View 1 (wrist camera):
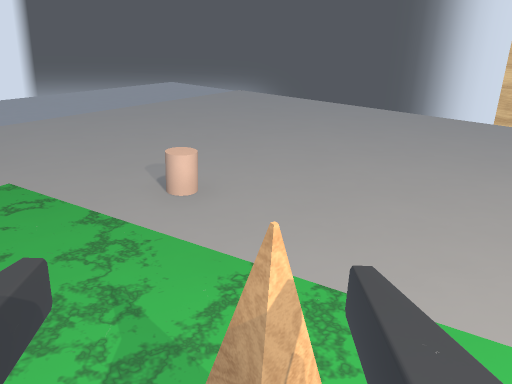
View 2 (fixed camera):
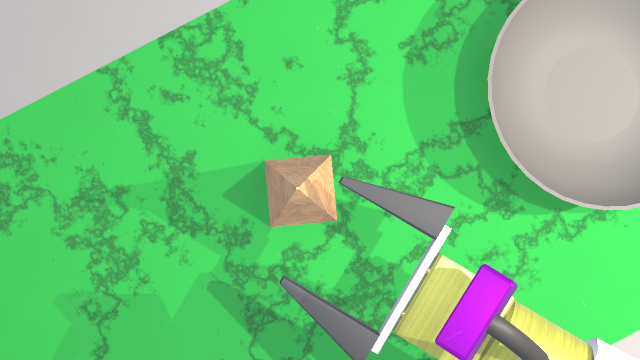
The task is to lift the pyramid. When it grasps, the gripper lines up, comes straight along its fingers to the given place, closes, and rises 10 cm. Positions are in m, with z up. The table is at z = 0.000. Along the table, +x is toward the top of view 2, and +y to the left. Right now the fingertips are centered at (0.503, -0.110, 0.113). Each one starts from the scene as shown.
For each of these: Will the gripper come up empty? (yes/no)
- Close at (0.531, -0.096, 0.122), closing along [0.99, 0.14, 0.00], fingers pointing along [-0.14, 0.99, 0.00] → no
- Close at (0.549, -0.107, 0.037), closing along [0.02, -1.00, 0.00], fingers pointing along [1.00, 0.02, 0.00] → no
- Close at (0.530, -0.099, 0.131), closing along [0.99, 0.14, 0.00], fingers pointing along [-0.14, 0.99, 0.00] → yes
